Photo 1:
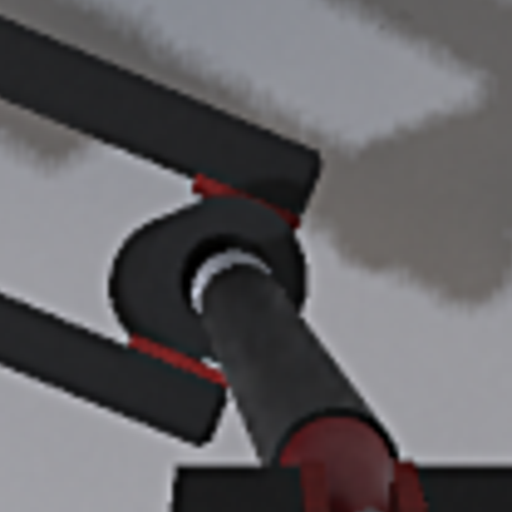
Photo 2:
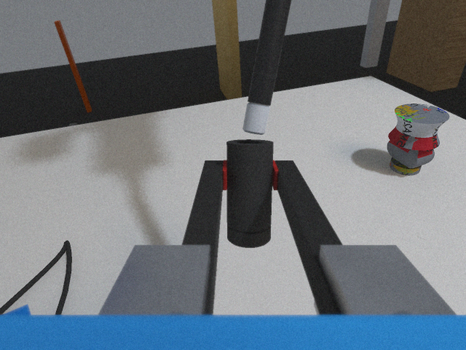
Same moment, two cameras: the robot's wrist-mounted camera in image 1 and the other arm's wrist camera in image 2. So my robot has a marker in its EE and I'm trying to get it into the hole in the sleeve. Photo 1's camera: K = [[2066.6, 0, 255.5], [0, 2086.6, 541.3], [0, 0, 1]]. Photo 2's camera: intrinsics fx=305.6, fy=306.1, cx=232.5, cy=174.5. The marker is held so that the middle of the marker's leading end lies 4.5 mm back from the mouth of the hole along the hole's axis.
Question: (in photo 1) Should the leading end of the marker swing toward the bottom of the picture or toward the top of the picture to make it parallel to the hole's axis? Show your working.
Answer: Leading end at [233, 291]
50 mm back along its center line: [265, 349]
If it were straight, that would be at [302, 283]
The difference has a component of 65.5 px toward the bottom of the picture
At about 8.67 px/mm, that's 65.5 / 8.67 = 7.6 mm
Its back end leans asin(7.6 / 50) = 9° that way, so its leading end points toward the top of the picture
=> Down
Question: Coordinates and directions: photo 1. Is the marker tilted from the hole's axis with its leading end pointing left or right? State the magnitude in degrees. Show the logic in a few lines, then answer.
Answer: Leading end at [233, 291]
50 mm back along its center line: [265, 349]
If it were straight, that would be at [302, 283]
The difference has a component of 35.7 px left
At about 8.39 px/mm, that's 35.7 / 8.39 = 4.3 mm
Its back end leans asin(4.3 / 50) = 5° that way, so its leading end points right
=> 5° right
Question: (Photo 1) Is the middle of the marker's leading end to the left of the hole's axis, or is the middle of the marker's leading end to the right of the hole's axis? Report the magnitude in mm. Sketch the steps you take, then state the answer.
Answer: Leading end at [233, 291], hole at [227, 279]
Gap along the axis ≈ 4.5 mm
Pushed straight in, it lands at [227, 292]
Its miss has a component of 0.1 px right
Scale that way ≈ 6.92 px/mm
Offset = 0.1 / 6.92 = 0.0 mm
=> 0.0 mm
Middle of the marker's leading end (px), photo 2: [253, 132]
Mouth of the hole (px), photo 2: [250, 142]
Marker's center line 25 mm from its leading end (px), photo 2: [263, 81]
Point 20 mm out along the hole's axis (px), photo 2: [250, 100]
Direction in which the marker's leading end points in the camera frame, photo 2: [-0.17, 0.96, 0.24]
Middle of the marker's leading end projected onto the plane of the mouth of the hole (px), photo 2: [253, 141]
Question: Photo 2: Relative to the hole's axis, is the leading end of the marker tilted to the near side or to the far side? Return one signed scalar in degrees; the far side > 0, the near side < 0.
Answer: +1
